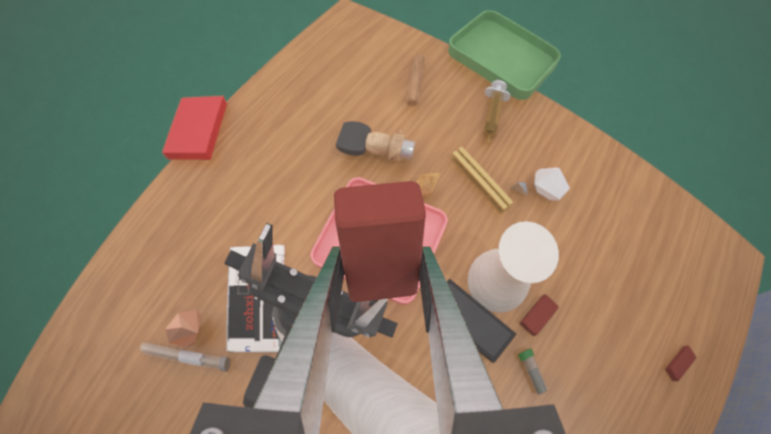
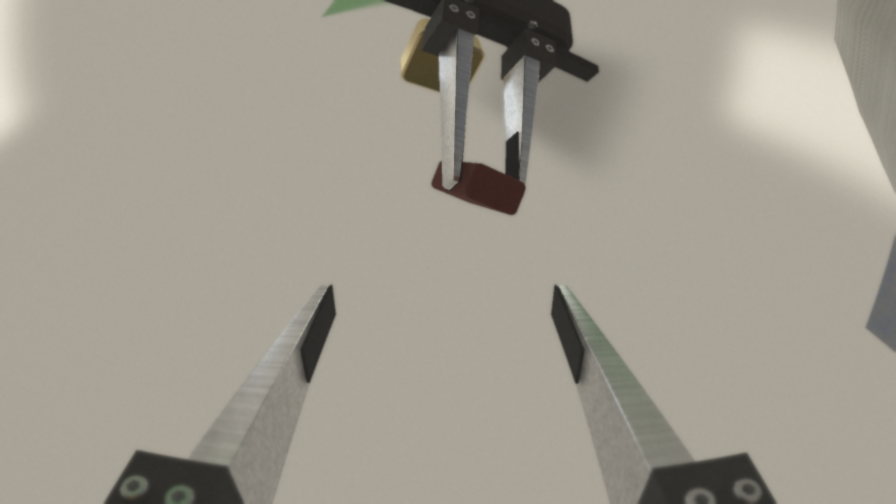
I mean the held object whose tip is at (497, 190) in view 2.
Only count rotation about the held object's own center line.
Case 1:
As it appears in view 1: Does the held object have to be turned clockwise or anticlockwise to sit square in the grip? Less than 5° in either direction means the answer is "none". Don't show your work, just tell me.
clockwise
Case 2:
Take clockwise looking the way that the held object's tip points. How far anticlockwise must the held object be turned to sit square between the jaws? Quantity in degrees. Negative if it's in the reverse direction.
-7
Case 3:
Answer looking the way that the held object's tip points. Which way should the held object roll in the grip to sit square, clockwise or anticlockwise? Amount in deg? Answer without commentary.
7° clockwise
